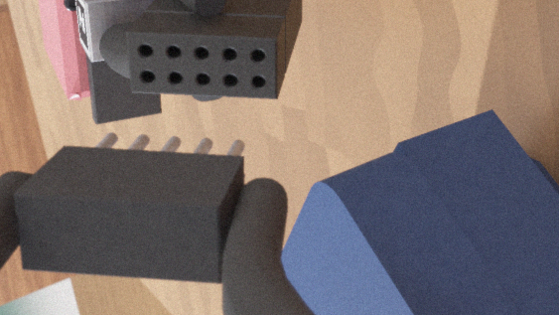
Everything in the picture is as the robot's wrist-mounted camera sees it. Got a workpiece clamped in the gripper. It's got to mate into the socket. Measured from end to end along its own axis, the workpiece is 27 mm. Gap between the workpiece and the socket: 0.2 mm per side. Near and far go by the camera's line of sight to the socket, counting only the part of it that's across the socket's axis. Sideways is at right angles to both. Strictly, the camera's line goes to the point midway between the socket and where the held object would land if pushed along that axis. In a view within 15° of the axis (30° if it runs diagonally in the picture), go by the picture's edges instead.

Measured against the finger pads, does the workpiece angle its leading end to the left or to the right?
Right
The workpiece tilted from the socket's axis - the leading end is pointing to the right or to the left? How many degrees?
Right, 4 degrees
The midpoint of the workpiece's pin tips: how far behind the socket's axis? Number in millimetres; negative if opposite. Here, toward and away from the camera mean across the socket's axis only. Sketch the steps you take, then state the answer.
Leading end at (175, 156), socket at (202, 66)
Gap along the axis ≈ 22.0 mm
Pushed straight in, it lands at (205, 99)
Its miss has a component of 27.2 px away from the viewer
Scale that way ≈ 4.94 px/mm
Offset = 27.2 / 4.94 = 5.5 mm
So: +5.5
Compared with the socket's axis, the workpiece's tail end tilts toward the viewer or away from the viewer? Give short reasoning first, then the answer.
If it were straight, the workpiece would be seen about 32° from end-on
It's seen about 28° from end-on
Its tail end leans 32 - 28 = 4° toward the viewer, so its leading end points away from the viewer
So: Toward
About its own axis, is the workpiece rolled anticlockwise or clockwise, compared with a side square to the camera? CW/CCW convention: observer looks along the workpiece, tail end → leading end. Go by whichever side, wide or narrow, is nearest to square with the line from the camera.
Anticlockwise
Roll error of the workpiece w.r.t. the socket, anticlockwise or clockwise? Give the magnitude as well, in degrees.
0 degrees
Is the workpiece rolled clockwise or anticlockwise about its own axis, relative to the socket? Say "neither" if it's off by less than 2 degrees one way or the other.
neither
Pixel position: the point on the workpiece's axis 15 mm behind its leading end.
(146, 198)
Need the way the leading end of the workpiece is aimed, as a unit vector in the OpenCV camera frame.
[0.09, -0.31, 0.95]
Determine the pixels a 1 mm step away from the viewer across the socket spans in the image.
5.0
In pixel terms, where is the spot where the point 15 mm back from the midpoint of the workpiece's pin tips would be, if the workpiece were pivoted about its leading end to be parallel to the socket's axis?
(149, 207)
